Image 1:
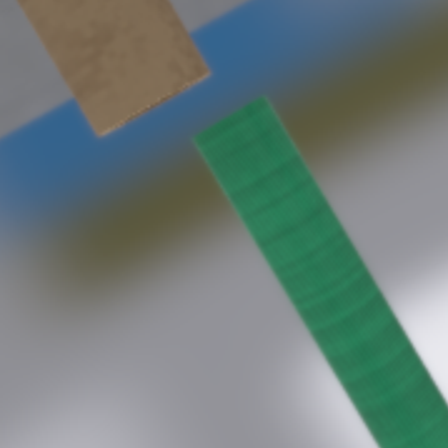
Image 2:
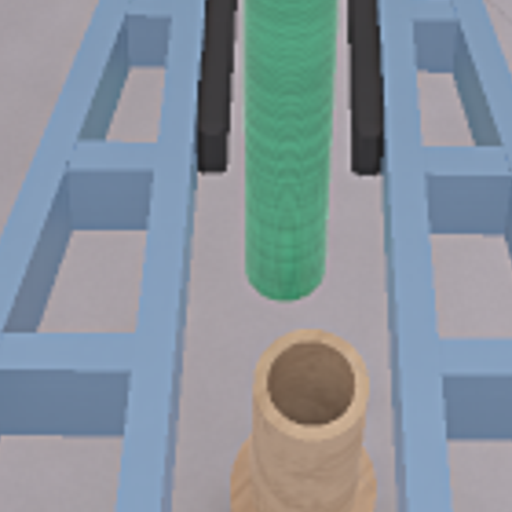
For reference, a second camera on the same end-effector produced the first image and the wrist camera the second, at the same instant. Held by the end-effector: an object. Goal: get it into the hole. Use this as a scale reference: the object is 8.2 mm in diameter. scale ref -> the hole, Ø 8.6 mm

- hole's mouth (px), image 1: [154, 105]
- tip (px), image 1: [228, 116]
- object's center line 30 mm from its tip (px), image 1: [386, 380]
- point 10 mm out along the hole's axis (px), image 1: [213, 205]
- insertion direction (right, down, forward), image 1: [-0.49, -0.86, -0.12]
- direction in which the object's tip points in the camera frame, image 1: [-0.51, -0.86, -0.11]
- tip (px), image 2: [285, 264]
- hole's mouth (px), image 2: [311, 382]
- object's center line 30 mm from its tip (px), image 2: [289, 65]
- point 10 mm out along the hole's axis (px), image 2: [316, 323]
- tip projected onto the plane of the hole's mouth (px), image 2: [284, 287]
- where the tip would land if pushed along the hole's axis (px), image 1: [207, 79]
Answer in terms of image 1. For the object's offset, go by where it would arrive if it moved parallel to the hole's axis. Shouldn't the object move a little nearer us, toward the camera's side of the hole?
Yes
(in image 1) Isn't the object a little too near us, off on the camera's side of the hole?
No
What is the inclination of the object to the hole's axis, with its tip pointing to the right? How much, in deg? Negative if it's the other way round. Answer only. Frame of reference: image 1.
-1
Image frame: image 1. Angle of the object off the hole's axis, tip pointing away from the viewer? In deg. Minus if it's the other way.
1
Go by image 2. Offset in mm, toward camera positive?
-9.9 mm
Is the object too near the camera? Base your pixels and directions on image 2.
No
